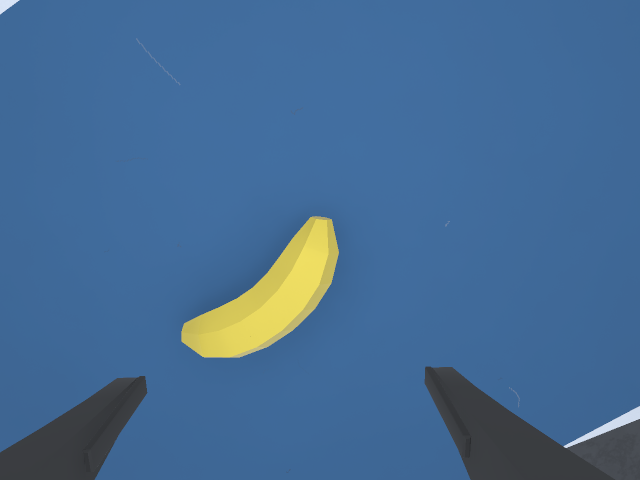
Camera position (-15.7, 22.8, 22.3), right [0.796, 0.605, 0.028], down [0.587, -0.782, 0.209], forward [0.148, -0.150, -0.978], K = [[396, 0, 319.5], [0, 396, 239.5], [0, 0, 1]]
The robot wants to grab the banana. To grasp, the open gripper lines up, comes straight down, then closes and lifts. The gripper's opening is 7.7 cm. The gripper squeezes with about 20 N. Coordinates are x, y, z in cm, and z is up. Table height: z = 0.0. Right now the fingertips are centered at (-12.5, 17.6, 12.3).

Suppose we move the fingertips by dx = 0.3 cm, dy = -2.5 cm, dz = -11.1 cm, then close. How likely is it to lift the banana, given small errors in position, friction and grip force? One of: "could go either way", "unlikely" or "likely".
could go either way
